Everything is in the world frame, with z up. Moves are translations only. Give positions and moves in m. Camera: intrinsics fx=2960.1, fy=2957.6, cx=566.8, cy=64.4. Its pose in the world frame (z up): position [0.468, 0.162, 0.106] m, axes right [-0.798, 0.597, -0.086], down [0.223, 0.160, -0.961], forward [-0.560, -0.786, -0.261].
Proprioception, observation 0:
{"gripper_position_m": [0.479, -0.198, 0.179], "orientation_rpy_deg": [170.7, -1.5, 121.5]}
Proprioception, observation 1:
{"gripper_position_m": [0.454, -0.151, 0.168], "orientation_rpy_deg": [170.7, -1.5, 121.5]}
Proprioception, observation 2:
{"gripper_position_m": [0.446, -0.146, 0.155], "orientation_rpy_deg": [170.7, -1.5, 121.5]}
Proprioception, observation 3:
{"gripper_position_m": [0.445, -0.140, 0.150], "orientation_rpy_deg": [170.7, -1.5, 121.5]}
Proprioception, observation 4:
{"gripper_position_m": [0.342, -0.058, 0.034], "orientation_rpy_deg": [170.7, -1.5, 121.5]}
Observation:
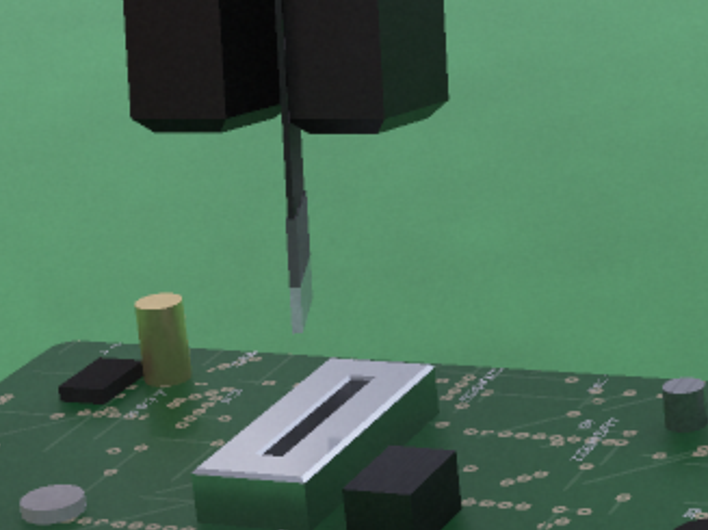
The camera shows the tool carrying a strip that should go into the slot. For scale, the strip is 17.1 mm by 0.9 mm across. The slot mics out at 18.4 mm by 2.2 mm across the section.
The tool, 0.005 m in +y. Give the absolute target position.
[0.342, -0.053, 0.034]

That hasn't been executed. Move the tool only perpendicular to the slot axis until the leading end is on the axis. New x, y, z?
[0.342, -0.058, 0.034]
